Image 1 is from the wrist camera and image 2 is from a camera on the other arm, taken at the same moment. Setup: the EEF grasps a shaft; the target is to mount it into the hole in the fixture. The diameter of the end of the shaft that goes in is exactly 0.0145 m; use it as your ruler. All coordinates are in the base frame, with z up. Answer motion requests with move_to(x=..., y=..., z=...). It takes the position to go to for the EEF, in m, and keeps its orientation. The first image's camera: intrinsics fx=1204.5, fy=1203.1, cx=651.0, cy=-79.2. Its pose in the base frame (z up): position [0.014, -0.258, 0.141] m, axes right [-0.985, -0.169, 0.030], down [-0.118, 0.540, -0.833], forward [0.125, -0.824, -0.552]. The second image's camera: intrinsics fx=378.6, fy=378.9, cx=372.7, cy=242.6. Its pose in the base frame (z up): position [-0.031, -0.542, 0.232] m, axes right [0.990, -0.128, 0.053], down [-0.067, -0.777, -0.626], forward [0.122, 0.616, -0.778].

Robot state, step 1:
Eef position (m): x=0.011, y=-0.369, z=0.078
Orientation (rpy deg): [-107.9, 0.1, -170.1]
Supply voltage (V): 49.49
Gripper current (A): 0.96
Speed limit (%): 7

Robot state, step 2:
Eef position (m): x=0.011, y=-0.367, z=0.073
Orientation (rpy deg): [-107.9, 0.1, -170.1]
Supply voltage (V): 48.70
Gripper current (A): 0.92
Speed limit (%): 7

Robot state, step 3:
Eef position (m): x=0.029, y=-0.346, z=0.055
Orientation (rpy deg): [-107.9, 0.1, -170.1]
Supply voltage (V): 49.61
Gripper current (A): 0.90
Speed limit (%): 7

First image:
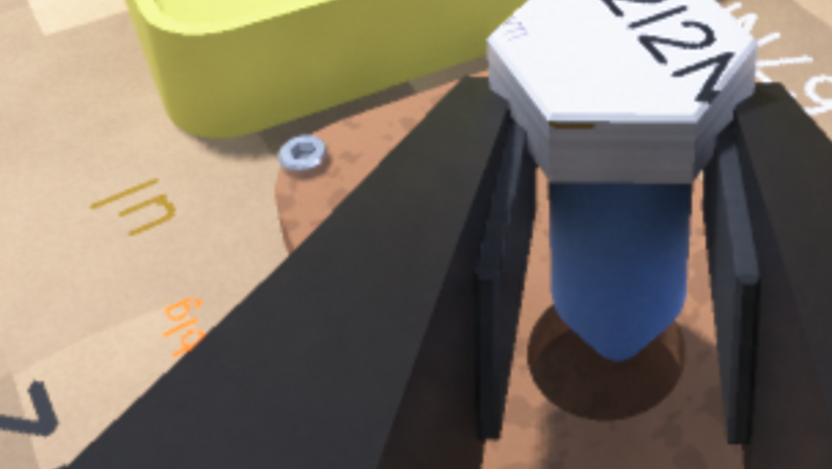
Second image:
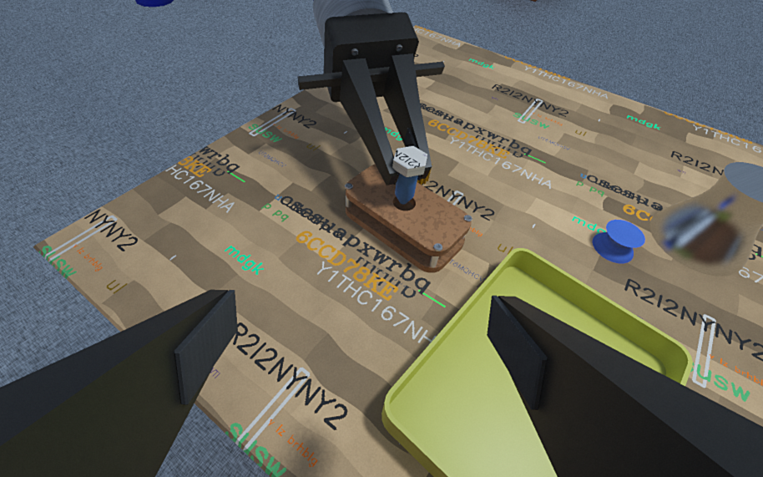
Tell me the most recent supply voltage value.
49.61 V

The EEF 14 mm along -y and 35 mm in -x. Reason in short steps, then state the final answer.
Now at x=0.029, y=-0.346, z=0.055
Move by x=-0.035, y=-0.014, z=0.000
x: 0.029 - 0.035 = -0.006
y: -0.346 - 0.014 = -0.360
z: 0.055 + 0.000 = 0.055
Answer: move_to(x=-0.006, y=-0.360, z=0.055)
